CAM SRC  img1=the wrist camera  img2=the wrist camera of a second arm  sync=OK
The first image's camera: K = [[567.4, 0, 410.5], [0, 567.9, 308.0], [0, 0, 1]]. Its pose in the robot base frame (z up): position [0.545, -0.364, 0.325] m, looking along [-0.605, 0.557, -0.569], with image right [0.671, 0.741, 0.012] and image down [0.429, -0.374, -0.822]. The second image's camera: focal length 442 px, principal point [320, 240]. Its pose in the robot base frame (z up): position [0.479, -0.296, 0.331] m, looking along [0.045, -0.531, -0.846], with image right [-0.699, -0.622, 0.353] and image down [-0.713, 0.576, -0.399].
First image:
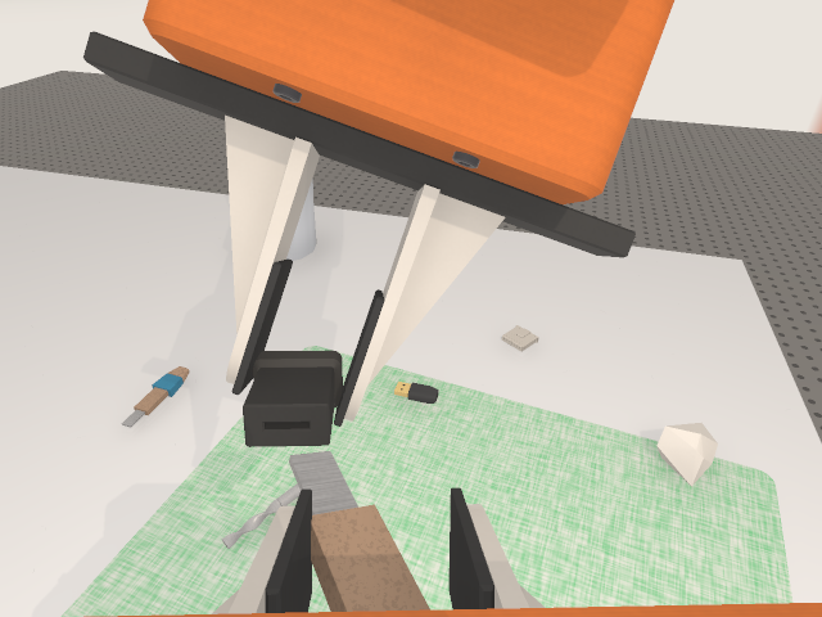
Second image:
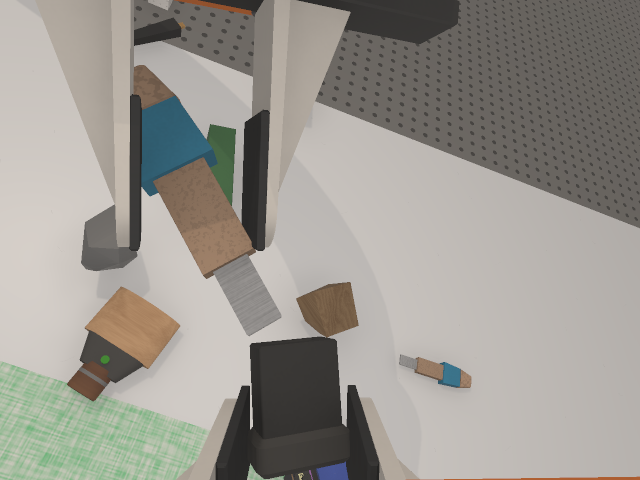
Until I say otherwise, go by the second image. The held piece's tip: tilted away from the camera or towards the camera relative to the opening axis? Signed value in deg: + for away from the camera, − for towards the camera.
-7
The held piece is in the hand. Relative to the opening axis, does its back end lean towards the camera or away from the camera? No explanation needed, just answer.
away
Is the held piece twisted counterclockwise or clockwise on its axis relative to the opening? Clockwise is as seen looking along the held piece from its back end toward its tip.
clockwise
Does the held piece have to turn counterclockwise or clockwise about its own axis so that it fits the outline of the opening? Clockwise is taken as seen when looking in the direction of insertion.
counterclockwise
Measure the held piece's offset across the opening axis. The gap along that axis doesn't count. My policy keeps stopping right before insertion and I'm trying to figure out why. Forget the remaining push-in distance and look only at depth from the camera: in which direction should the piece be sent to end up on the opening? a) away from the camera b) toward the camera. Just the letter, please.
b
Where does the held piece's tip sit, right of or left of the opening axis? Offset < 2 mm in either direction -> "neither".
left
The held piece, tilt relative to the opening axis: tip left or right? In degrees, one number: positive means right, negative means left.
26
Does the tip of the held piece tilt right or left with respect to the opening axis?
right
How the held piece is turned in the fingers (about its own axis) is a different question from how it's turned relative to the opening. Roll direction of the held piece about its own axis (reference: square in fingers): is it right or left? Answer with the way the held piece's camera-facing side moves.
left
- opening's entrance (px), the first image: [286, 426]
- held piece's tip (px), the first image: [309, 455]
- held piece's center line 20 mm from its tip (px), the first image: [348, 539]
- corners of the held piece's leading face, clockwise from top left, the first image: [290, 455], [329, 450], [328, 455], [289, 460]
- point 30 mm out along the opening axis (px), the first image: [257, 535]
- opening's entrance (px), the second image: [292, 341]
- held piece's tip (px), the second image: [265, 326]
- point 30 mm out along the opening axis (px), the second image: [285, 200]
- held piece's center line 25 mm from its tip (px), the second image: [211, 229]
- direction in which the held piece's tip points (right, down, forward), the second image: [0.51, 0.84, -0.18]
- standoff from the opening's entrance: 3.2 mm
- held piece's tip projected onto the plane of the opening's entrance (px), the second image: [266, 341]
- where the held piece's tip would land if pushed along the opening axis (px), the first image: [311, 446]
